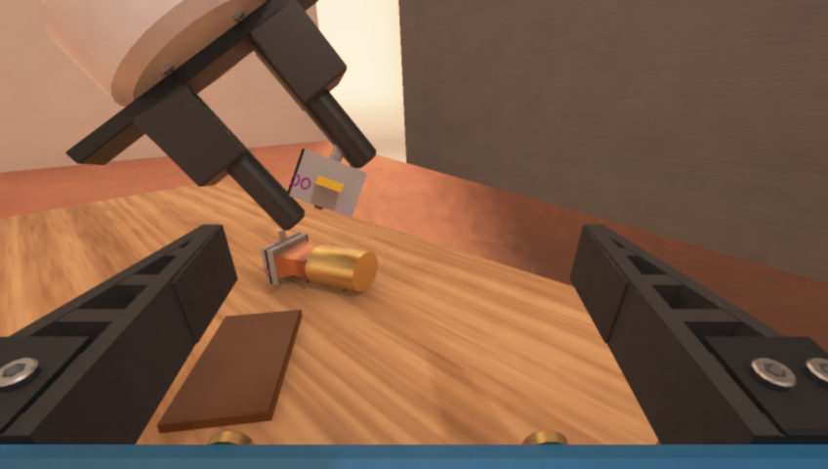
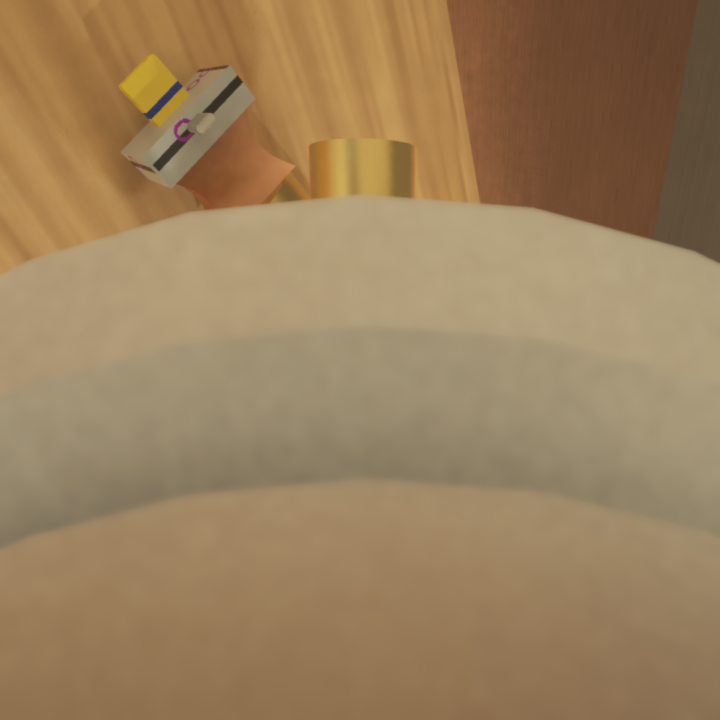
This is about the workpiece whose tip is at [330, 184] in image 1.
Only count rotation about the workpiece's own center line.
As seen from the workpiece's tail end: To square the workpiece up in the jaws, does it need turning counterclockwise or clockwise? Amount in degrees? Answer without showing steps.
counterclockwise, 30°
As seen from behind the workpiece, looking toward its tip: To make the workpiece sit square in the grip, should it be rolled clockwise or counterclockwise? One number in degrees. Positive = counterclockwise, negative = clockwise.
30
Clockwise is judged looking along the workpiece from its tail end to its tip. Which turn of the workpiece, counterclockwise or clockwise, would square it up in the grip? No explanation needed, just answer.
counterclockwise
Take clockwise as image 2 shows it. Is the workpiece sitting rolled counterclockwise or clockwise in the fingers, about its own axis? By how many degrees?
clockwise, 30°
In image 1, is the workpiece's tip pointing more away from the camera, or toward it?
toward
